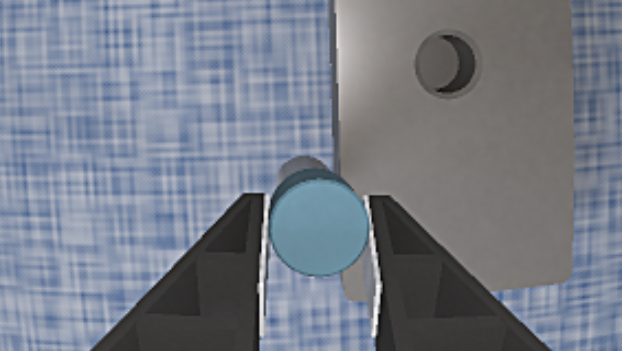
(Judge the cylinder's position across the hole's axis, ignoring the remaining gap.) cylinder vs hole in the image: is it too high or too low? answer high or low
low

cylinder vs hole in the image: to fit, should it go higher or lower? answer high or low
high

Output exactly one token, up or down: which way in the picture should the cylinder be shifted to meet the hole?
up

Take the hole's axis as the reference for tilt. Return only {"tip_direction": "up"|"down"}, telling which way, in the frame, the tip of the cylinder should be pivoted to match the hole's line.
{"tip_direction": "up"}

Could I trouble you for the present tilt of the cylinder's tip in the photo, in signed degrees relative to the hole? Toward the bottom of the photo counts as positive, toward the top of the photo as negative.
+2°

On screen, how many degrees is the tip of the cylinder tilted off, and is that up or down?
2°, down

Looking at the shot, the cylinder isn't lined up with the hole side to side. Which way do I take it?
Right

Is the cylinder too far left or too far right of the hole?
left
